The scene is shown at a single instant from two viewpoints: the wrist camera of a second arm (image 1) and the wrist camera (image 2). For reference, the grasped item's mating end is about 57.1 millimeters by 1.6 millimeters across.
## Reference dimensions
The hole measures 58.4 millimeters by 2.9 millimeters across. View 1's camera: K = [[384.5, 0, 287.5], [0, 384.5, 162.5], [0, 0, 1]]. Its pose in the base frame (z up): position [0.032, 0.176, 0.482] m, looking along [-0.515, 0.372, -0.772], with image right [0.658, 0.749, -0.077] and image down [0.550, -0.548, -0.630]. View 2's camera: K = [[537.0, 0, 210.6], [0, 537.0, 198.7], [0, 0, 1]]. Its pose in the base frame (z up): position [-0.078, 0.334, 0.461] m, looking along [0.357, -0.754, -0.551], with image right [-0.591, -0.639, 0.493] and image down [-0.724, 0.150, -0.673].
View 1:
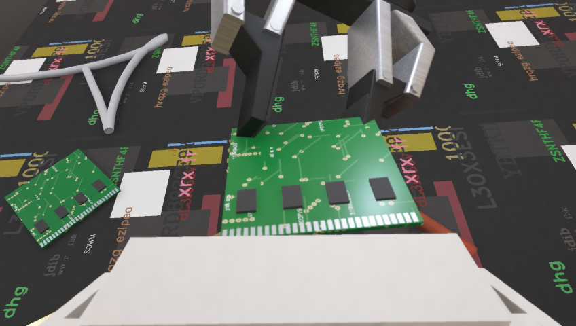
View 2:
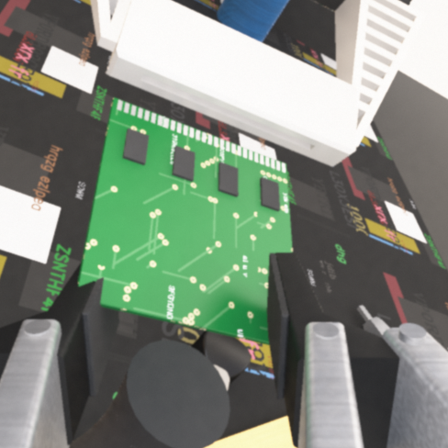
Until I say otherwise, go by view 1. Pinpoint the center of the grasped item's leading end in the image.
(322, 233)
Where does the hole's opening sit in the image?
(298, 249)
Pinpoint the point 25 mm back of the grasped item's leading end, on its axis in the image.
(312, 177)
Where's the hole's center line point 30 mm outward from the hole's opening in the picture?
(296, 188)
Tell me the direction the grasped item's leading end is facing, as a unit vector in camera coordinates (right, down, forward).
[0.06, 0.59, -0.80]
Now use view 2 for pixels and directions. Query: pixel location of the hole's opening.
(232, 114)
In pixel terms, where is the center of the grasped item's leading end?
(204, 134)
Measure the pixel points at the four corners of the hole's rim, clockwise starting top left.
(143, 74), (315, 146), (310, 150), (140, 80)
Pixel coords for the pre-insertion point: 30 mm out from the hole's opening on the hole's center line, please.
(217, 200)
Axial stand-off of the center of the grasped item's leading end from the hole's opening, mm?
9.1 mm
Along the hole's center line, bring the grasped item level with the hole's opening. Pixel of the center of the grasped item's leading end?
(209, 109)
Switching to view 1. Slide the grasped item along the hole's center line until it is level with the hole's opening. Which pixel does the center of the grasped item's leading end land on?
(325, 255)
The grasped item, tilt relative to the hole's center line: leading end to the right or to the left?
right
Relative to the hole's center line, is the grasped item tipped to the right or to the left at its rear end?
left
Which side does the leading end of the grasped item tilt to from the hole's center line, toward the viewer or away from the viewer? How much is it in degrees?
9 deg away
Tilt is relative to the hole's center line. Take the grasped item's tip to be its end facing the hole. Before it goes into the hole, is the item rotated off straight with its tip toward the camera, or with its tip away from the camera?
It's rotated with its tip away from the camera.
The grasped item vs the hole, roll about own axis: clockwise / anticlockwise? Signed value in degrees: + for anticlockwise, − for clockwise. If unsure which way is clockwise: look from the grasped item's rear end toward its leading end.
-3
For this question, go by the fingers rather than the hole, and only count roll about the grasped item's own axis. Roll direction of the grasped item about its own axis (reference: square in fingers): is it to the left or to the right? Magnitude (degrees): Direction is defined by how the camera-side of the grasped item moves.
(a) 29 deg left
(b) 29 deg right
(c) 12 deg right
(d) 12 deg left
a
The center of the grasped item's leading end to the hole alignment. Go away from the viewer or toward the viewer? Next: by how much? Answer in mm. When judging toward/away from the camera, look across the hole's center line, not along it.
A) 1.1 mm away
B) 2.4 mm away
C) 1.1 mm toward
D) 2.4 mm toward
D
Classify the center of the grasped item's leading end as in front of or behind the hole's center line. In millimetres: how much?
2.4 mm behind
